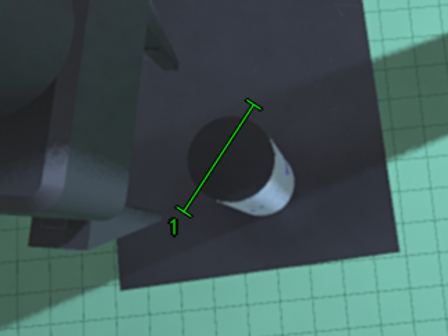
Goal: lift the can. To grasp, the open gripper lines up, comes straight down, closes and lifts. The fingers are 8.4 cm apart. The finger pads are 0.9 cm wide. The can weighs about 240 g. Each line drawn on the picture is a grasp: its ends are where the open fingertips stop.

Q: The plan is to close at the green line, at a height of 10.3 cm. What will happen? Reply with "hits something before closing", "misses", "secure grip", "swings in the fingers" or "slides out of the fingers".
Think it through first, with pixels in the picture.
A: Open fingertips: (183, 211) and (253, 104)
Way in: clear.
The fingers overlap it by 3.1 cm from their tips.
Width at the pads: 4.7 cm
Once gripped, the pads press on it about 25° from head-on.
Weight: about 240 g
Center of mass: (249, 173), 1.5 cm horizontally from the middle of where it's gripped
The pads can hold that.
Answer: secure grip
